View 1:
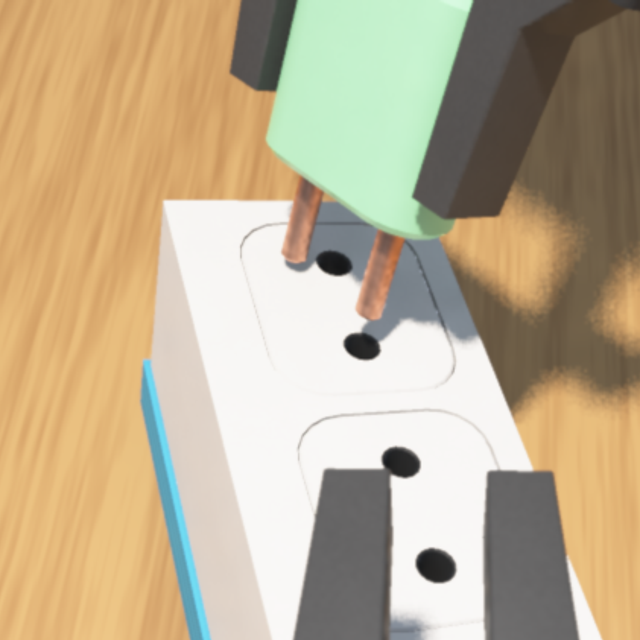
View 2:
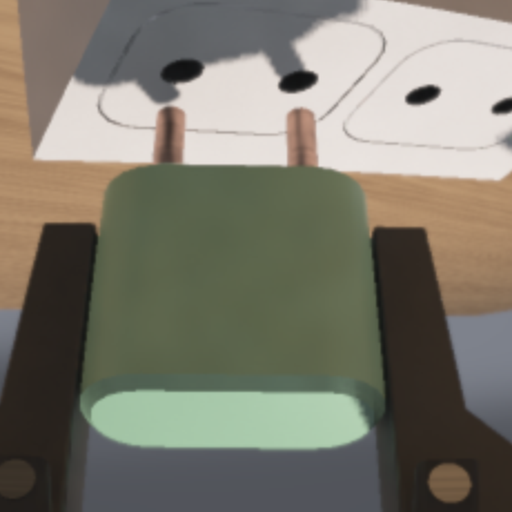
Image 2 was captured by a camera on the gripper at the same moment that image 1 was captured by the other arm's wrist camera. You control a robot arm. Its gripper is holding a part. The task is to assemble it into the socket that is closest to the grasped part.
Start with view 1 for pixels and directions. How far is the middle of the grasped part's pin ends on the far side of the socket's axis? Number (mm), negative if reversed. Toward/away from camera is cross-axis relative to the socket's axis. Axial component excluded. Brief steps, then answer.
View 1: tip at (329, 286), socket at (347, 303)
View 2: tip at (235, 114), socket at (242, 76)
Let g be the gap along the axis, d the offset away from view 1's camera, and s the offset to the right in view 1
s ≈ -3.6 mm
In view 1 it looks 1.9 mm out along the axis: 0.73 g + 0.68 d + 0.01 s = 1.9
In view 2 it looks 5.3 mm out along the axis: 0.85 g - 0.44 d - 0.3 s = 5.3
Solving: g = 4.1 mm, d = -1.6 mm
=> -1.6
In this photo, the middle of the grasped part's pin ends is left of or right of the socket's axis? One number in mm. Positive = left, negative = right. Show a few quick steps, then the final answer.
Tip at (329, 286), socket at (347, 303)
Gap along the axis ≈ 4.1 mm
Pushed straight in, it lands at (324, 304)
Its miss has a component of 22.2 px left
Scale that way ≈ 6.11 px/mm
Offset = 22.2 / 6.11 = 3.6 mm
=> 3.6
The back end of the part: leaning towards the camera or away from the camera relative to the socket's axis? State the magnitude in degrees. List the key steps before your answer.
Tip at (329, 286)
30 mm back along its center line: (379, 104)
If it were straight, that would be at (365, 132)
The difference has a component of 40.6 px away from the camera
At about 4.12 px/mm, that's 40.6 / 4.12 = 9.9 mm
Its back end leans asin(9.9 / 30) = 19° that way, so its tip points towards the camera
=> 19° away
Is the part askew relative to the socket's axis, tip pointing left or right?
left
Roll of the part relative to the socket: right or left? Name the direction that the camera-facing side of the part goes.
right
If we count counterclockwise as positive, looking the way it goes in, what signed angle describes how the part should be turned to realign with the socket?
-23°
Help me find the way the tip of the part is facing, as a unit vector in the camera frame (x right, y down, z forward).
[-0.31, 0.78, 0.54]
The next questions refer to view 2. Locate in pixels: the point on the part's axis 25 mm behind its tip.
(234, 248)
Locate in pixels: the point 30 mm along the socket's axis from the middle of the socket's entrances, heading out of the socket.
(285, 263)
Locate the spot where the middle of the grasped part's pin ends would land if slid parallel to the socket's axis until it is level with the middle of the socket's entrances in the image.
(230, 91)
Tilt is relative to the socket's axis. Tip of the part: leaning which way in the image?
Right
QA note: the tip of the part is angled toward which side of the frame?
Right
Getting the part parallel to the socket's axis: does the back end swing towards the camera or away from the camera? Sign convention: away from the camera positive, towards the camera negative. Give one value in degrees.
17
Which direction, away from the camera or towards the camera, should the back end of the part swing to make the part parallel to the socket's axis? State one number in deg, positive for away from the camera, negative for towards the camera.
17
